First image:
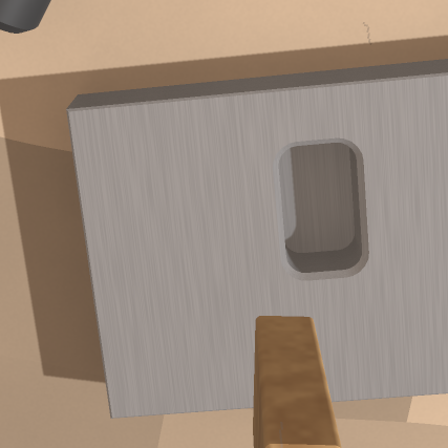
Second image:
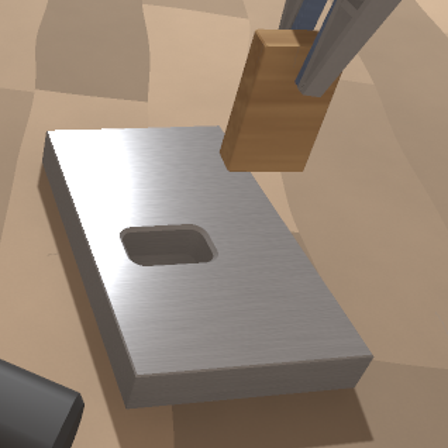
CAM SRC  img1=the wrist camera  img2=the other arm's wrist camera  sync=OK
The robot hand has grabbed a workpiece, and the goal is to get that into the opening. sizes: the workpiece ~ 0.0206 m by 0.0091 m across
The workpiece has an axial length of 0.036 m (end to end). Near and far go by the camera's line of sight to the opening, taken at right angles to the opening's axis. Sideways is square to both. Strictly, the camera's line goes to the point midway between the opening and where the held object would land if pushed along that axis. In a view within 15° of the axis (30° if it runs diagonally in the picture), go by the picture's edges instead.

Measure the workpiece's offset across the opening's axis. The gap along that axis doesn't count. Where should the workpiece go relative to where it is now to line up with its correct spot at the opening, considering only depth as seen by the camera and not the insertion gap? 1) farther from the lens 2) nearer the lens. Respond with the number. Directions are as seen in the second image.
1
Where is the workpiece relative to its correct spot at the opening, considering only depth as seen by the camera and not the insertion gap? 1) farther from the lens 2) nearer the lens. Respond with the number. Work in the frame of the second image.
2
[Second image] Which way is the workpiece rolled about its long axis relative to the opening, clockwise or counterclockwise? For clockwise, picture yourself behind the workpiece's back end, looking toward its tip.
clockwise
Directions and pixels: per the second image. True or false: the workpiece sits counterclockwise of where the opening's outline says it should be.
False.
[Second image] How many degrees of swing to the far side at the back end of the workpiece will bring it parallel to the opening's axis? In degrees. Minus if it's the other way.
+1
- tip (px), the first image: (282, 375)
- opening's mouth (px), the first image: (321, 210)
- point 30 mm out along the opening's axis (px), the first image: (340, 271)
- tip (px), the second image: (260, 162)
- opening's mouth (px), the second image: (168, 244)
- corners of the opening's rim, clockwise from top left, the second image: (120, 230), (200, 225), (218, 259), (134, 264)
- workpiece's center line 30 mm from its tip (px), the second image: (294, 62)
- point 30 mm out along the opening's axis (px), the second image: (192, 166)
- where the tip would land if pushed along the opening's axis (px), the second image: (220, 267)
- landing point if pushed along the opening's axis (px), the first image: (270, 275)
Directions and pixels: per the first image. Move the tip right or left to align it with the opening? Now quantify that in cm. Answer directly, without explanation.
right, 1.2 cm
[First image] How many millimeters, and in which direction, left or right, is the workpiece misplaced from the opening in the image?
12 mm, left
